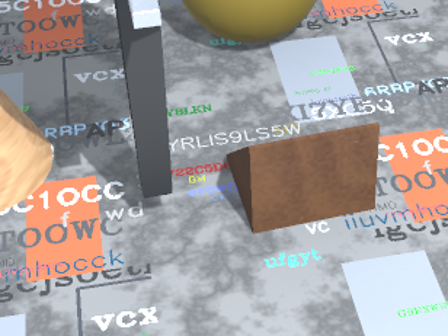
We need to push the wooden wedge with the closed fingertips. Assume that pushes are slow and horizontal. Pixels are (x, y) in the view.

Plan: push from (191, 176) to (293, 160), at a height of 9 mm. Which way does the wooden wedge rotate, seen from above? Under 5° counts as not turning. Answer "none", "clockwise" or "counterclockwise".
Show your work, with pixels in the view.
In the view, it goes mostly right.
The center of mass is at (303, 166). Projected to the push's height, it's at (303, 178).
The push's line passes above the center of mass.
Pushing right, above the center of mass, turns it clockwise.
Answer: clockwise
